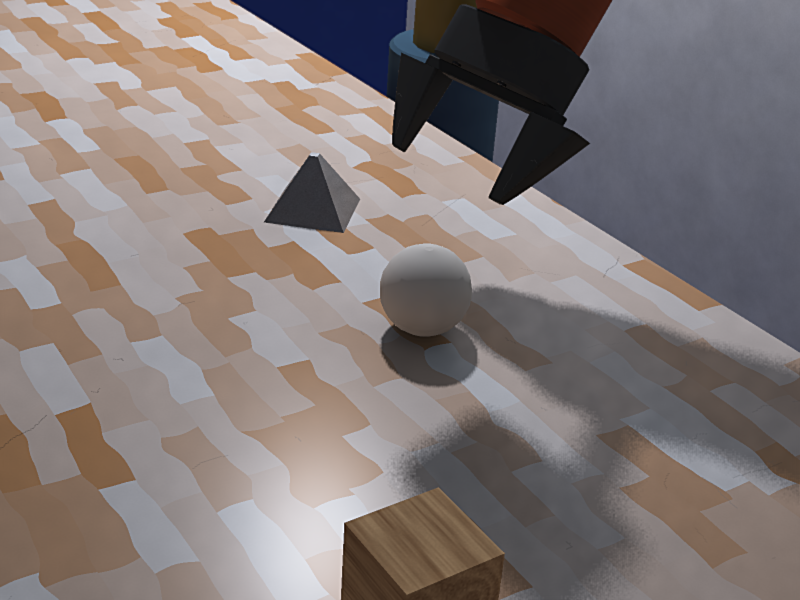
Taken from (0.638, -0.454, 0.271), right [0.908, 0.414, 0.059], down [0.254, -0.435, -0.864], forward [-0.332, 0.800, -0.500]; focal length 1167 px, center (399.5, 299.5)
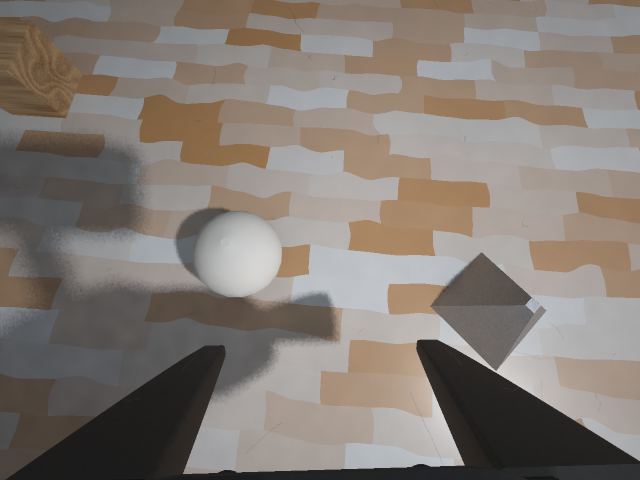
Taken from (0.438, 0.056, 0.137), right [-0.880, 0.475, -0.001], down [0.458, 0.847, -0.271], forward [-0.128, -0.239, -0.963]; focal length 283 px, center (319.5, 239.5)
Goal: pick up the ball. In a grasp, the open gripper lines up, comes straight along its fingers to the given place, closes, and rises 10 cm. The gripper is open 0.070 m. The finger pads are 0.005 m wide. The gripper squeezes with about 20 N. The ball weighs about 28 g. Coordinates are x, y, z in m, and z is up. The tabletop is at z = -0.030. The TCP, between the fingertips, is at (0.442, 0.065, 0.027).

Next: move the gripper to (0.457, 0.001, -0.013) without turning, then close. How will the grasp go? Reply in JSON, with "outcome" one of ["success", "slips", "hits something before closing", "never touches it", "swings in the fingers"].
{"outcome": "success"}

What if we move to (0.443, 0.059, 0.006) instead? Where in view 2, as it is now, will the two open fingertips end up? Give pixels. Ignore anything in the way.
(234, 333) and (392, 329)

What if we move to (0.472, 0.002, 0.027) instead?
(95, 242) and (269, 238)

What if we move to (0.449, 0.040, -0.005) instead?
(213, 303) and (356, 299)
